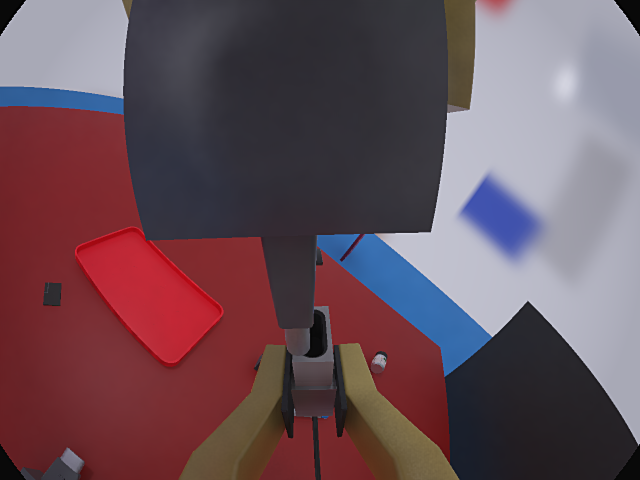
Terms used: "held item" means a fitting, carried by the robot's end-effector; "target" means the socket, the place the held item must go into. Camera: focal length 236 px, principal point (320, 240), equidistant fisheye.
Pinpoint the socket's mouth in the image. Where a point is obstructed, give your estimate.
(312, 331)

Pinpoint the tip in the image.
(298, 332)

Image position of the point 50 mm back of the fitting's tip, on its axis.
(289, 162)

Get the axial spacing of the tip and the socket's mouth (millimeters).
1.0 mm

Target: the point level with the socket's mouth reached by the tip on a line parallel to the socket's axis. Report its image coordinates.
(298, 334)

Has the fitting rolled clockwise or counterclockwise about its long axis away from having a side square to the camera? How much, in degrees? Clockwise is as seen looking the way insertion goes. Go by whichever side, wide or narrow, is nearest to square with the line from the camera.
clockwise, 3°

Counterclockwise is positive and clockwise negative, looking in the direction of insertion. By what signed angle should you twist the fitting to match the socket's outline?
-2°

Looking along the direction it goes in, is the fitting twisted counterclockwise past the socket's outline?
Yes.

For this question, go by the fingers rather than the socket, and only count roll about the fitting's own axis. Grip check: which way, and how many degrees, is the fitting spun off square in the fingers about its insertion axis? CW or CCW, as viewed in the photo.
CCW 14°

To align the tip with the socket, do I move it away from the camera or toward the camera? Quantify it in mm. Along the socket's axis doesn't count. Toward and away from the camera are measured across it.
away, 1.3 mm
